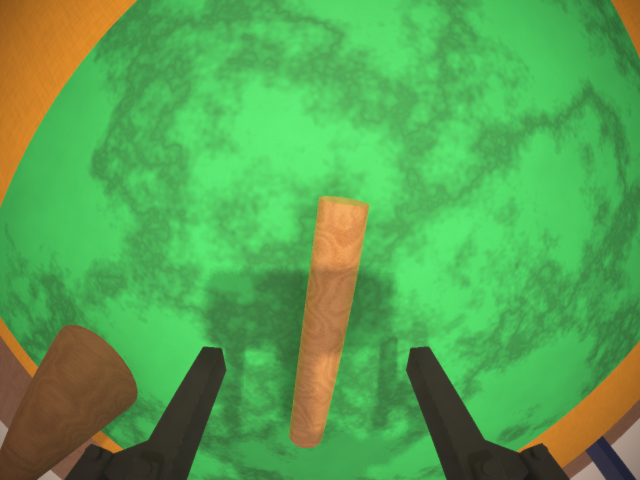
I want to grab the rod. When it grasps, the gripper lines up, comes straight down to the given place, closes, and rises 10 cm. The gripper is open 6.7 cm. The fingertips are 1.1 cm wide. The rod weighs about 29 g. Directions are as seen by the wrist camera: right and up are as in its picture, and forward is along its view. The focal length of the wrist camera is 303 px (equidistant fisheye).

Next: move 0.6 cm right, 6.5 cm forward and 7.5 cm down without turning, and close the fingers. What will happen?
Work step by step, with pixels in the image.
Open fingertips: [273, 427] and [379, 425]
Their height above the table: 0.4 cm
Way in: clear.
The fingers overlap it by 1.6 cm from their tips.
Width at the pads: 2.1 cm
Once gripped, the pads press on it head-on.
Weight: about 29 g
Center of mass: [321, 347], 7.0 cm horizontally from the middle of where it's gripped
The pads can hold that.
Answer: It's held firmly, and lifts cleanly.
